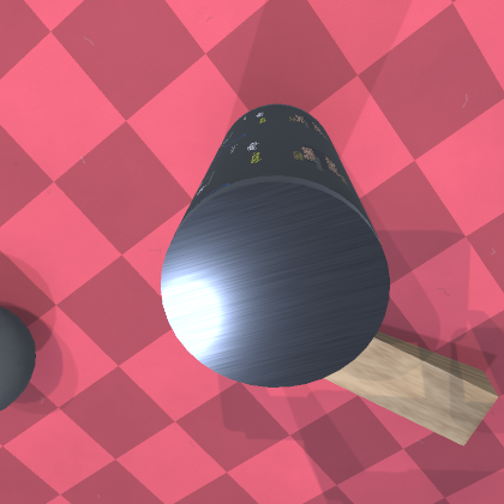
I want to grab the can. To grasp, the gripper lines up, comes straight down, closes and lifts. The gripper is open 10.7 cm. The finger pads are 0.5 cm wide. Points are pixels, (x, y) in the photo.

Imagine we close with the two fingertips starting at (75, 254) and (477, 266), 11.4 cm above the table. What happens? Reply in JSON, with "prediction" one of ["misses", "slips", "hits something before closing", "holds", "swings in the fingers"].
{"prediction": "holds"}
